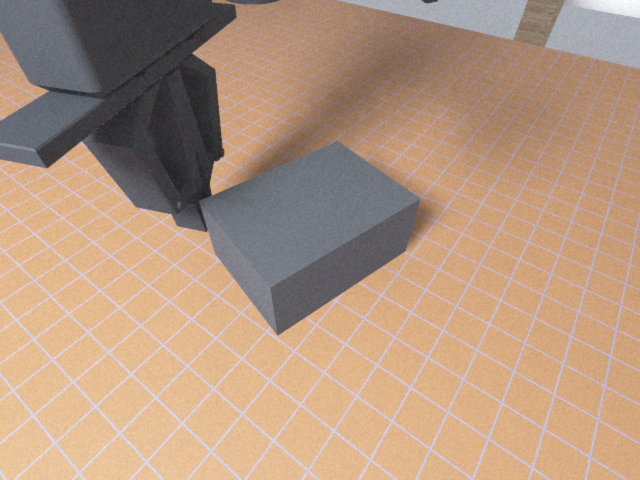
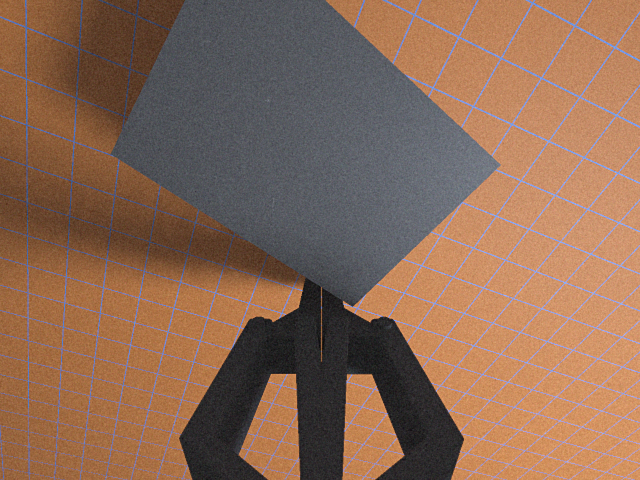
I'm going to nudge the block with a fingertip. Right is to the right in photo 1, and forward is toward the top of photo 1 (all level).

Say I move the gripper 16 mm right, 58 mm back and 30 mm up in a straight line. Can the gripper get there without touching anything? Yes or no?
No
